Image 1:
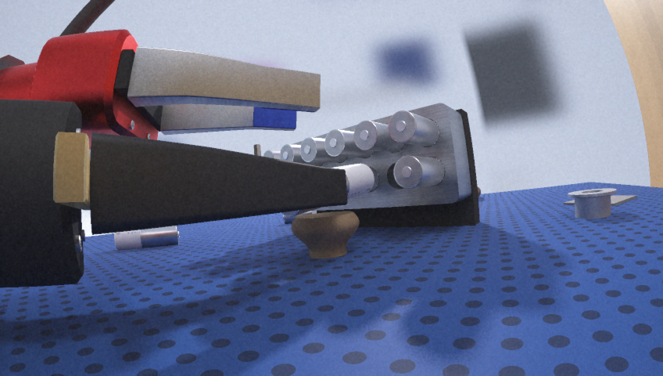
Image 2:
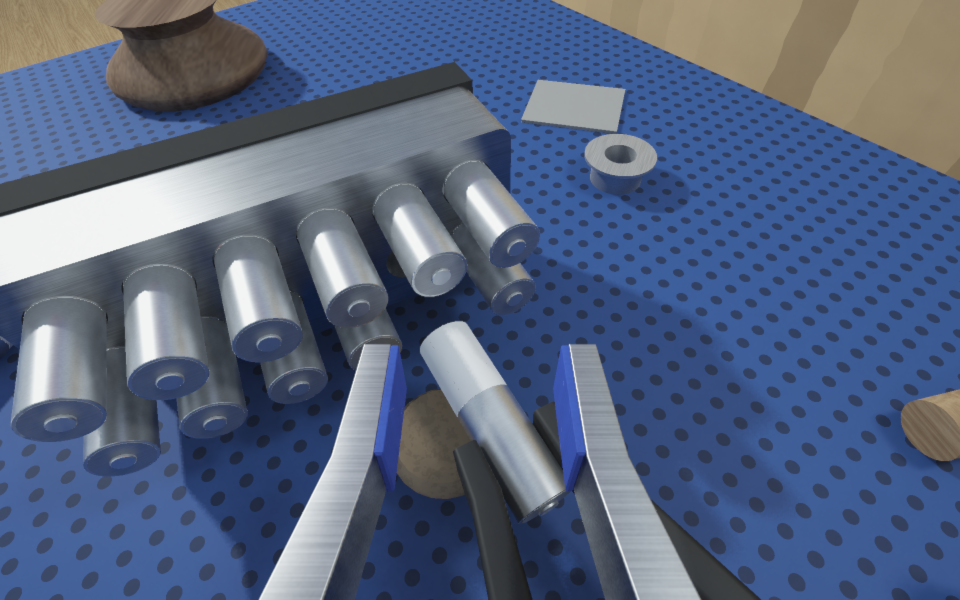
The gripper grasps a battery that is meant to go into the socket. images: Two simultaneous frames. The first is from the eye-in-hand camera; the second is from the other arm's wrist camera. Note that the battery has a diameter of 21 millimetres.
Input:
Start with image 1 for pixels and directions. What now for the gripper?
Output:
Tilt the battery's rear end 5 deg toward the top of the picture and 4 deg further from the camera, pivoting on its tip. Move the battery 0.8 mm toward the top of the picture and 3.8 mm nearer to the camera. Then slide it straight in.
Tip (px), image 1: [361, 178]
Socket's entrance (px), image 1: [398, 175]
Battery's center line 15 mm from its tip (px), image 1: [348, 181]
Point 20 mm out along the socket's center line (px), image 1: [385, 176]
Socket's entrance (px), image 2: [410, 258]
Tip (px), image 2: [443, 338]
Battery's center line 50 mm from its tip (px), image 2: [513, 451]
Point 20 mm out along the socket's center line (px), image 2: [427, 289]
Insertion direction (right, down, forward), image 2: [-0.44, -0.69, 0.57]
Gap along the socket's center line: 45.4 mm
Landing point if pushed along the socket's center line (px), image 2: [402, 262]
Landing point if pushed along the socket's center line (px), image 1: [394, 176]
